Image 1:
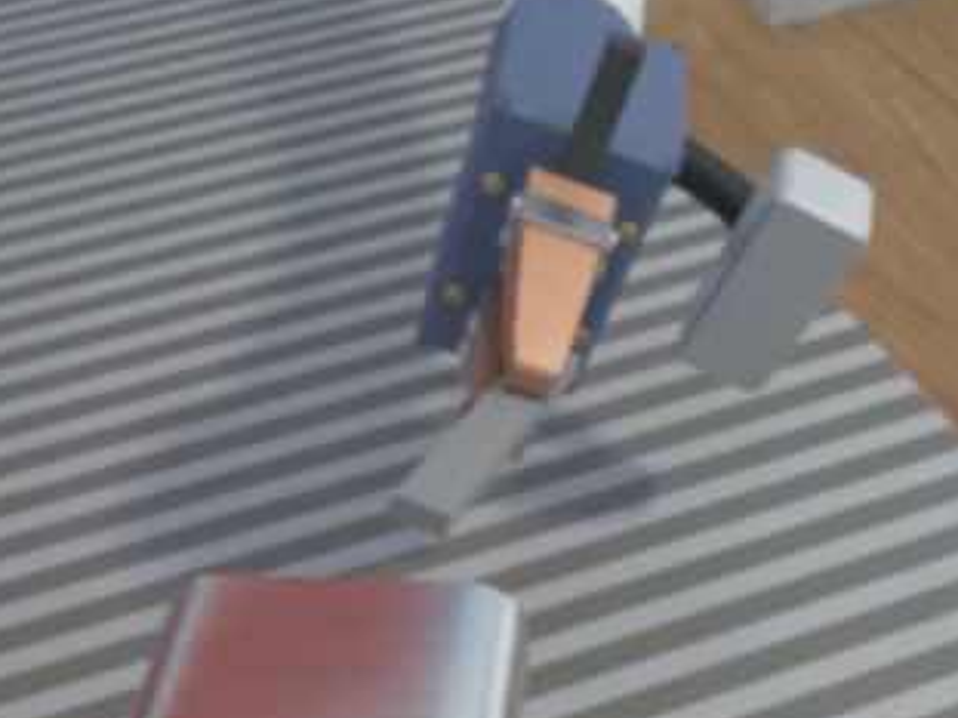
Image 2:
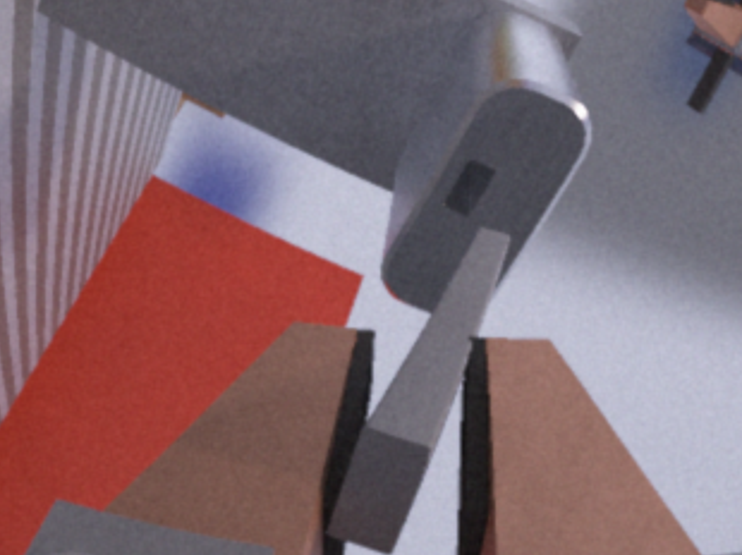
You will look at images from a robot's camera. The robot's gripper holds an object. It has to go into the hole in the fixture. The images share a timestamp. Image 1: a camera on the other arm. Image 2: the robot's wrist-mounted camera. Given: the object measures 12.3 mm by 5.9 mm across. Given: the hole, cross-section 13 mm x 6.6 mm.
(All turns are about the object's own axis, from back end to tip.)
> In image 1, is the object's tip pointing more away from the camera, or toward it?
Toward
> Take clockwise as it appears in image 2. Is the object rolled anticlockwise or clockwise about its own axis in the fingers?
Clockwise
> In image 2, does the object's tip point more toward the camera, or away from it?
Away
